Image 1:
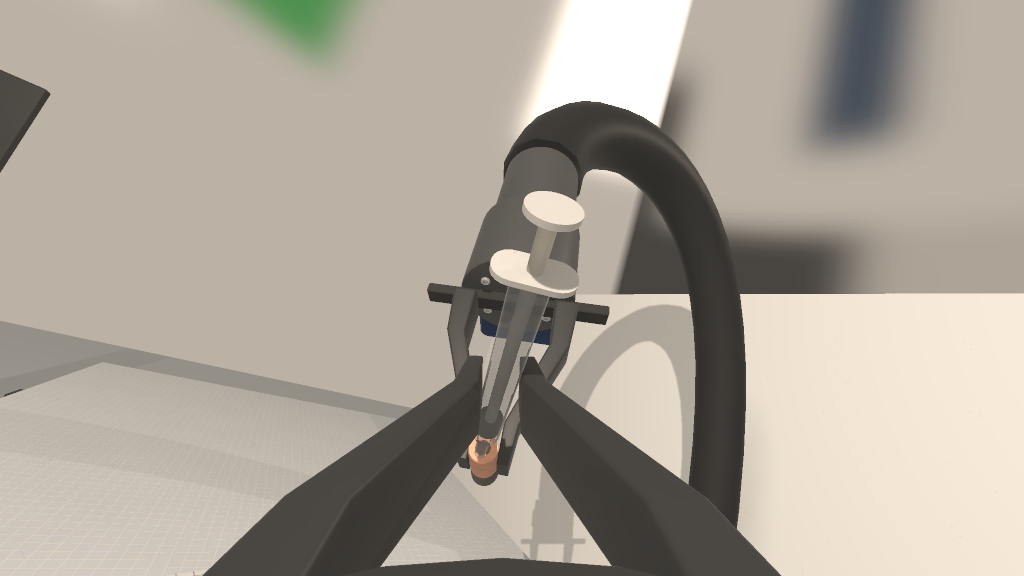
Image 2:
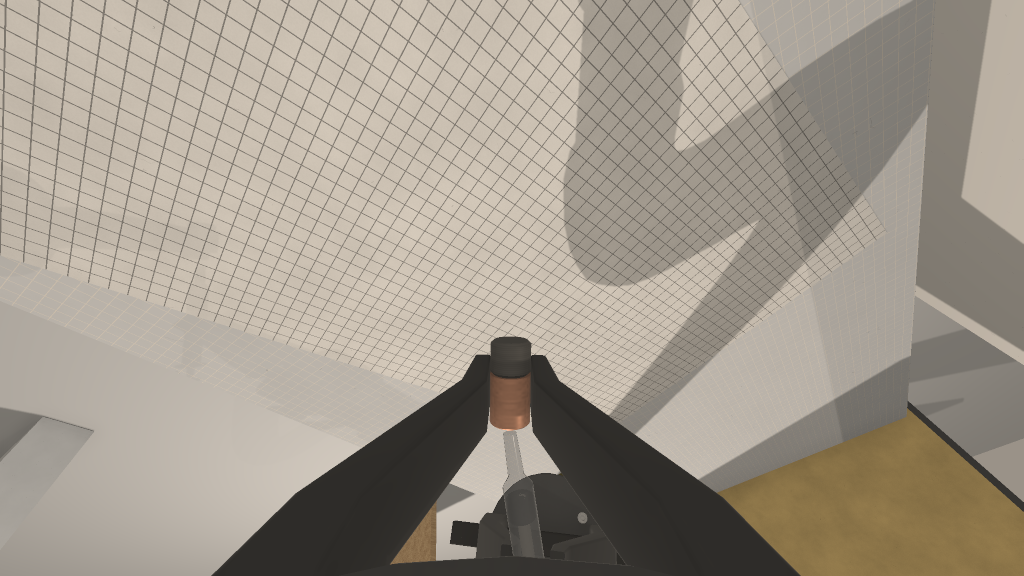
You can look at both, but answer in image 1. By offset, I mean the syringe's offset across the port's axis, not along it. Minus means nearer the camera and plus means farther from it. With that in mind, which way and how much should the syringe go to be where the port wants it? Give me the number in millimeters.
+4 mm

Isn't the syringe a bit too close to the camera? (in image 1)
Yes

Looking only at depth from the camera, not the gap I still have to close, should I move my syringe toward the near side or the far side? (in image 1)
Toward the far side.

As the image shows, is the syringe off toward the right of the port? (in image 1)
No

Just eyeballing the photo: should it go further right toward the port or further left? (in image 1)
It should go further right.

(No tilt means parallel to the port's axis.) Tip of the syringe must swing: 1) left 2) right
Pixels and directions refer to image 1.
2

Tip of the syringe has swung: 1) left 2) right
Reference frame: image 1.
1
